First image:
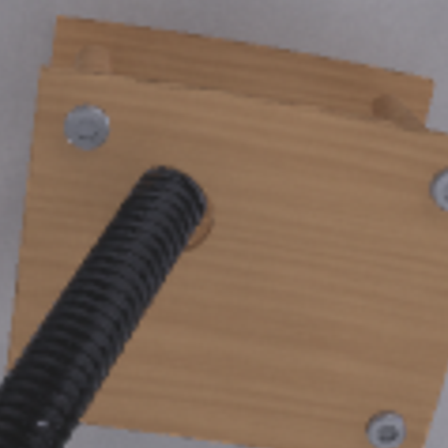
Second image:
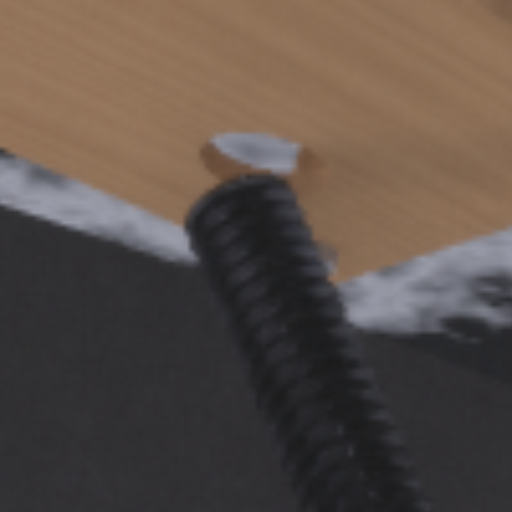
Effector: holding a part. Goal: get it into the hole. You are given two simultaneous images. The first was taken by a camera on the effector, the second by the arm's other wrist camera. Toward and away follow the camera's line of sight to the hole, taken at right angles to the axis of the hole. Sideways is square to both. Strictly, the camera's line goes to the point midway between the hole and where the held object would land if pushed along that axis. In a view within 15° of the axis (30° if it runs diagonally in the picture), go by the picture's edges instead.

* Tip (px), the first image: (173, 194)
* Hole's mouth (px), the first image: (171, 216)
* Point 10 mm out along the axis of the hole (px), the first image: (175, 247)
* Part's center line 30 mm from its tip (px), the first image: (44, 396)
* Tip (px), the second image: (236, 206)
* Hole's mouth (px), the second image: (265, 165)
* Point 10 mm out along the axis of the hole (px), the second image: (230, 299)
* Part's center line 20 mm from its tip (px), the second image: (341, 449)
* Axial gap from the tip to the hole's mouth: 2.1 mm
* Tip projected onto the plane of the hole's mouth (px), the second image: (243, 179)
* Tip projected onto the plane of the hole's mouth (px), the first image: (172, 188)

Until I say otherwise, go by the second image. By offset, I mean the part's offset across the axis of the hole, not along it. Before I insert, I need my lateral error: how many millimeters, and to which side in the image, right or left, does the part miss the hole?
1.2 mm, left

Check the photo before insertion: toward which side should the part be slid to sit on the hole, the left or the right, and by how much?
The right, 1.2 mm

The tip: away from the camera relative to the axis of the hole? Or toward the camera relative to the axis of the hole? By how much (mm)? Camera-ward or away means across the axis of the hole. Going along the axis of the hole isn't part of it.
Away, 2.8 mm

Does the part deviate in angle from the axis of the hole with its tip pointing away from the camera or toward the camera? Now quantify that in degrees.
Away, 13°
